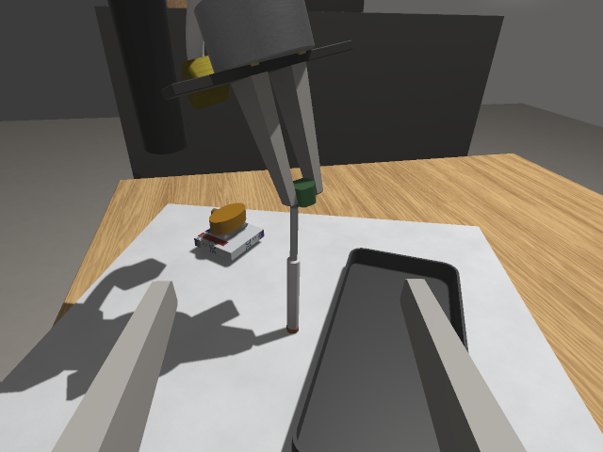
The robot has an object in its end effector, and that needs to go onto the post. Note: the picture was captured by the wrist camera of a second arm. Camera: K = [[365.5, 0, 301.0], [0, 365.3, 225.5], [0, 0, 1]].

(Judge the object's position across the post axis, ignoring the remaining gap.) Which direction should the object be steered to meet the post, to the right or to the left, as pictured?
It should be steered to the left.
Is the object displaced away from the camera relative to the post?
Yes
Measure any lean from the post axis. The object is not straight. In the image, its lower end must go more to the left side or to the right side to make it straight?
left
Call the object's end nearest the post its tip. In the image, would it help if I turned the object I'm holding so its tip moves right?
No
